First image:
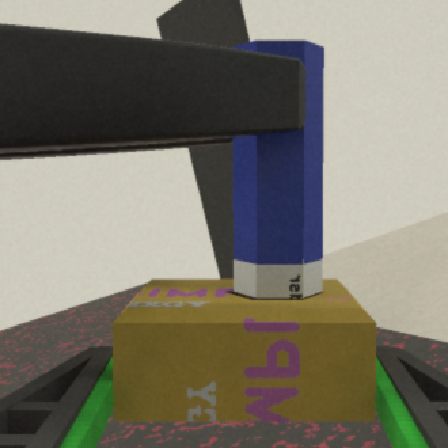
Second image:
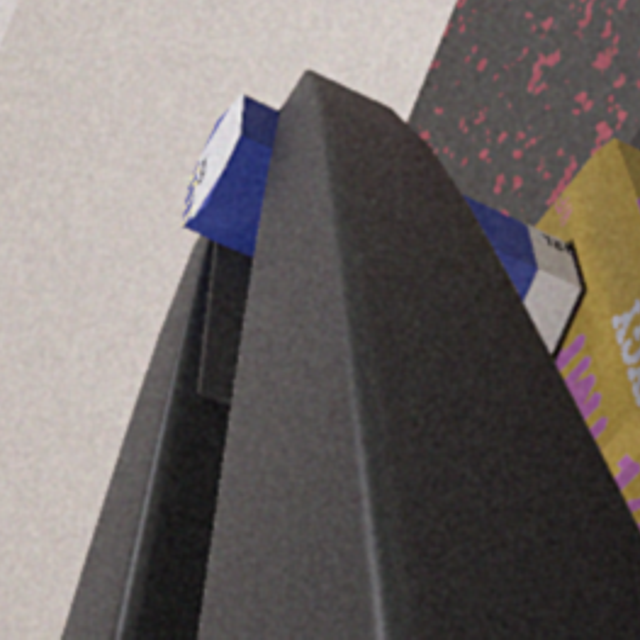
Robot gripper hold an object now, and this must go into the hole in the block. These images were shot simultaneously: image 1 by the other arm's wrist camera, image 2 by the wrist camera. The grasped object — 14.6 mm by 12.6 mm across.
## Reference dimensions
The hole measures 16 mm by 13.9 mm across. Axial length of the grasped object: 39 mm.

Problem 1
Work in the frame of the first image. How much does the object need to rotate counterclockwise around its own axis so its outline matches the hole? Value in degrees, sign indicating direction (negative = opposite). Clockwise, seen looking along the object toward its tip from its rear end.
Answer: 0.0
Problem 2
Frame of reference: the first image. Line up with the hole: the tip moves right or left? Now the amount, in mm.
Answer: Left, 0.5 mm
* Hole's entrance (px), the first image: [274, 291]
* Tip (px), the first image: [277, 290]
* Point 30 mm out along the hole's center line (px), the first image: [275, 106]
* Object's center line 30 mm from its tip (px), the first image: [278, 105]
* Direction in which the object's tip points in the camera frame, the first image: [0.00, 1.00, 0.07]
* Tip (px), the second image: [540, 305]
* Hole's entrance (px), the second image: [541, 309]
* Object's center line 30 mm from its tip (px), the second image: [294, 196]
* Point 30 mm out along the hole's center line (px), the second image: [294, 200]
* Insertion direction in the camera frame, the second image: [0.88, 0.42, 0.24]
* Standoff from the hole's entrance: 0.1 mm
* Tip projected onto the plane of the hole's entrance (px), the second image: [541, 305]
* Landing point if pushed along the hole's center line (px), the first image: [277, 291]
